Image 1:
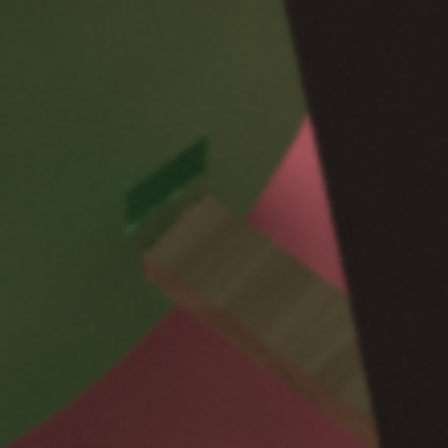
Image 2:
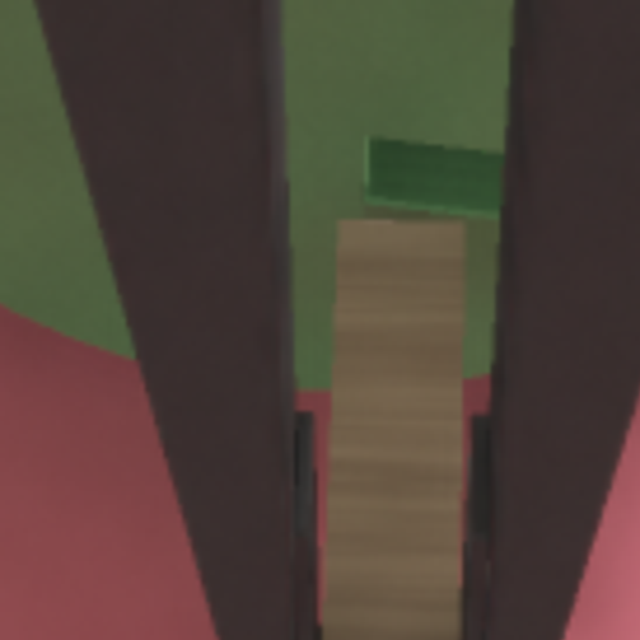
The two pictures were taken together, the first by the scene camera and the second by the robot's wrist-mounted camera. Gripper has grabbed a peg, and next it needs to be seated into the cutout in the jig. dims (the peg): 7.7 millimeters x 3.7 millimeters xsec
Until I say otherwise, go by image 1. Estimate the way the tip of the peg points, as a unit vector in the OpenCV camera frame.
[-0.74, -0.56, 0.37]
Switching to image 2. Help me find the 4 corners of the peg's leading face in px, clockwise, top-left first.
(346, 219), (458, 222), (456, 254), (346, 251)
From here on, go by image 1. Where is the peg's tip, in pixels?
(171, 232)
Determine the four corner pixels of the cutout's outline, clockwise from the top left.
(128, 193), (207, 135), (206, 173), (127, 230)
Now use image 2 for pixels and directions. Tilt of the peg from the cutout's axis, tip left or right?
Left
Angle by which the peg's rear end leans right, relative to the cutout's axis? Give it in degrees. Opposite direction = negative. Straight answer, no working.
6
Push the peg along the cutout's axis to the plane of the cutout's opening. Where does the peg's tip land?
(406, 206)
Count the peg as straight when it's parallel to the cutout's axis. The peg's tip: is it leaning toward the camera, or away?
toward
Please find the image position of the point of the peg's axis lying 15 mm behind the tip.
(396, 441)
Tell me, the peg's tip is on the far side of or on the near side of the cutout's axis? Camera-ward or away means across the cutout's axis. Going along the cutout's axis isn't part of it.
Far side
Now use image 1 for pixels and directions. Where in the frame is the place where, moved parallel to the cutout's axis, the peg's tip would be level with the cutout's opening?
(150, 214)
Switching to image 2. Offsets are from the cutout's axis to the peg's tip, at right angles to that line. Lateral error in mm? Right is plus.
-1.8 mm
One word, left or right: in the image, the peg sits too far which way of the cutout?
left
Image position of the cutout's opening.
(439, 179)
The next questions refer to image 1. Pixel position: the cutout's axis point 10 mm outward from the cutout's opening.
(254, 255)
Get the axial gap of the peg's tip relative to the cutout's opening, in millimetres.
2.5
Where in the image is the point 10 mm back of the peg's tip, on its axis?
(266, 302)
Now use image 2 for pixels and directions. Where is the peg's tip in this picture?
(401, 237)
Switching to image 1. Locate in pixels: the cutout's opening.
(167, 183)
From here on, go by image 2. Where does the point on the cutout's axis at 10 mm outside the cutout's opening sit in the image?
(420, 306)
